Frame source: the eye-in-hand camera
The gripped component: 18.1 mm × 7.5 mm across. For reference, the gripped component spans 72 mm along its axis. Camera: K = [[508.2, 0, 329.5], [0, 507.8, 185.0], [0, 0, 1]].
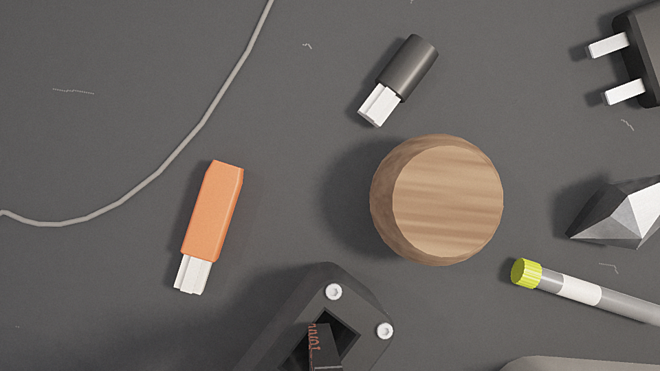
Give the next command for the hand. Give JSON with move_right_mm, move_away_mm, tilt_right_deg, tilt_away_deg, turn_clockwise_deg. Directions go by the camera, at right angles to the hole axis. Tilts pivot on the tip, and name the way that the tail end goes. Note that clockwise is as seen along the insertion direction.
{"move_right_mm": -0.2, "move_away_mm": 2.2, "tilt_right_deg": 0, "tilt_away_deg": 0, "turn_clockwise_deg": 40}
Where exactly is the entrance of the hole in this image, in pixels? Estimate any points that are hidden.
(319, 351)
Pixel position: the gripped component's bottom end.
(319, 348)
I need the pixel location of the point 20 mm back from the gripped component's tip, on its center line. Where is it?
(323, 368)
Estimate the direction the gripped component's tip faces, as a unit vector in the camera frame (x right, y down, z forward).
[-0.08, 0.00, 1.00]
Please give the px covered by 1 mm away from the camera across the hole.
2.7
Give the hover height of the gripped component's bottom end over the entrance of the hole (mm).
3.0 mm
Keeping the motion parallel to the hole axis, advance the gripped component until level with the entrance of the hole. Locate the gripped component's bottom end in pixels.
(318, 345)
